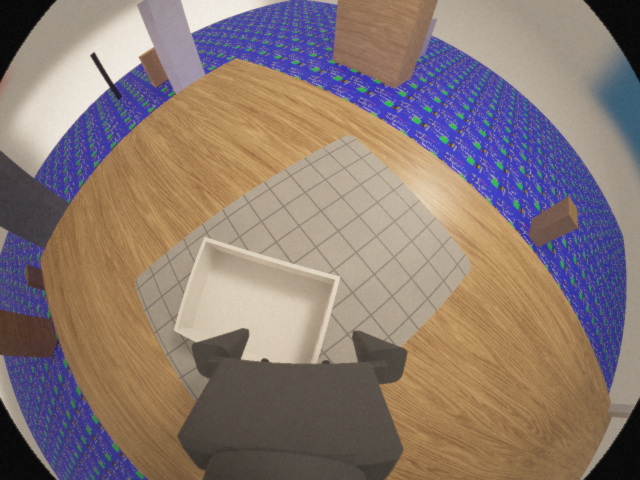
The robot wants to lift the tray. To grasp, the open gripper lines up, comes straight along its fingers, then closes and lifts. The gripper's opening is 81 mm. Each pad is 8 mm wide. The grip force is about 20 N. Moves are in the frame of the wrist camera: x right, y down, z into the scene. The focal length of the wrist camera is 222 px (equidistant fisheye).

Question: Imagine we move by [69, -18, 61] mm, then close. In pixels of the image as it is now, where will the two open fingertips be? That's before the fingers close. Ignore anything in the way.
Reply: [332, 294] and [406, 291]

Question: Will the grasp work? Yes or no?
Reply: No

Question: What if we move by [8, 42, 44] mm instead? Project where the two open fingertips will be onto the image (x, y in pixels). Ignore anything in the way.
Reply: [272, 353] and [352, 353]

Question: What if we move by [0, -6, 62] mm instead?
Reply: [266, 304] and [344, 305]

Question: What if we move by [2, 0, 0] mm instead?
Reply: [252, 332] and [355, 334]

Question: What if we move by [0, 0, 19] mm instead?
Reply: [255, 324] and [349, 325]
